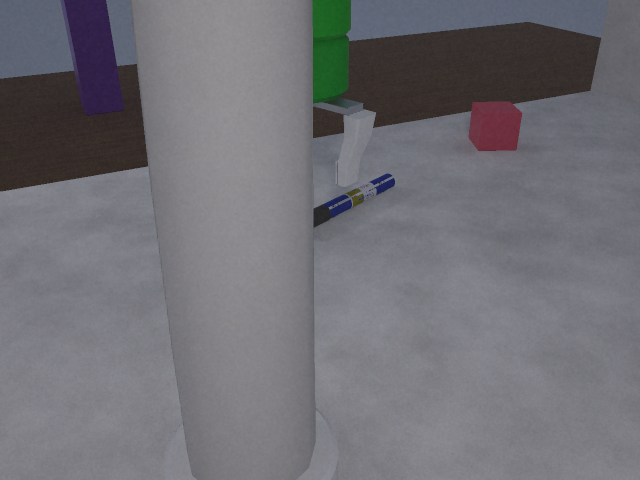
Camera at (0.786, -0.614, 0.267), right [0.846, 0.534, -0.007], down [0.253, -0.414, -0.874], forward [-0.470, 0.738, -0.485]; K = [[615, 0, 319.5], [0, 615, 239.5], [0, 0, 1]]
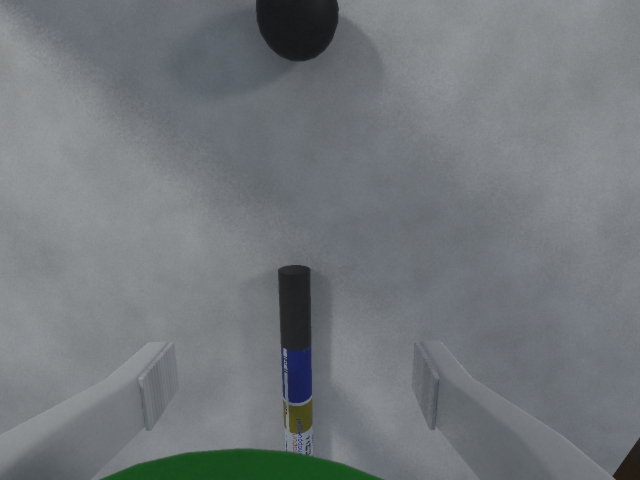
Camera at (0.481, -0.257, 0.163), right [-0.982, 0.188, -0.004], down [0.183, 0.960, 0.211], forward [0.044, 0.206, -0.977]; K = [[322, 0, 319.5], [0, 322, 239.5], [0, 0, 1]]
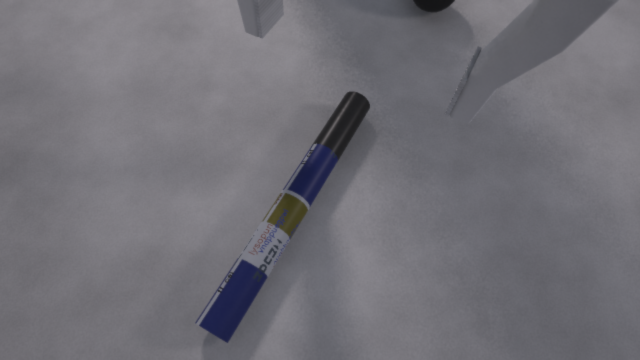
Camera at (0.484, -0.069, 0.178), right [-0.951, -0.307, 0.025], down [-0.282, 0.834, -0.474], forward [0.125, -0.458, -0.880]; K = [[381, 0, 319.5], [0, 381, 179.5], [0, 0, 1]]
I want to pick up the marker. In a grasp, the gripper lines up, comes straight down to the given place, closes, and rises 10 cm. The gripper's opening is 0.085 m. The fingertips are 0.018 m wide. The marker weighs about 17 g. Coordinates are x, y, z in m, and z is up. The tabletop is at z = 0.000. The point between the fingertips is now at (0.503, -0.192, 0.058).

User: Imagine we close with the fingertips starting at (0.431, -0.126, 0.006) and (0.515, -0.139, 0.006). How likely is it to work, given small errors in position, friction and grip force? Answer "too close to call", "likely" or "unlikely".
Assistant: unlikely
